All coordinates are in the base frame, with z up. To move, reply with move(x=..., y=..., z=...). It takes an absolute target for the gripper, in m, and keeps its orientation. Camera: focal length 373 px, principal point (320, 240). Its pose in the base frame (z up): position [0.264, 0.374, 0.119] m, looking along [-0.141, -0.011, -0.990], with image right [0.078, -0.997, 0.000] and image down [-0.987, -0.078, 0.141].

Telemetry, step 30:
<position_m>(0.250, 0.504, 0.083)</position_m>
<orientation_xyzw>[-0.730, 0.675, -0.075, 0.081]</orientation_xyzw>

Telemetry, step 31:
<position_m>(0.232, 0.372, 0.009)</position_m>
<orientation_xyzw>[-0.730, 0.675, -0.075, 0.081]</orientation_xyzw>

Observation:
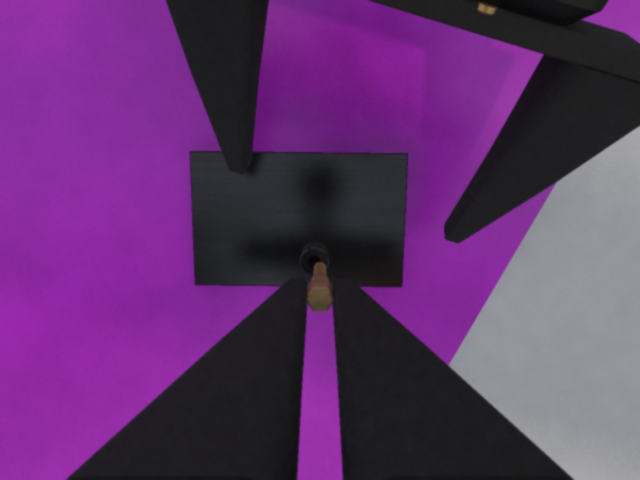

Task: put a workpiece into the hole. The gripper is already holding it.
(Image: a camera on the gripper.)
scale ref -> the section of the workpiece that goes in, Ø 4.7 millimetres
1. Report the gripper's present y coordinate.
0.372
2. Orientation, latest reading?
[-0.730, 0.675, -0.075, 0.081]
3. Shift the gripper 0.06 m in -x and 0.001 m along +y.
move(x=0.172, y=0.373, z=0.009)
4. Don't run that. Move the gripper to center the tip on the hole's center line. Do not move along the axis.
move(x=0.234, y=0.374, z=0.009)
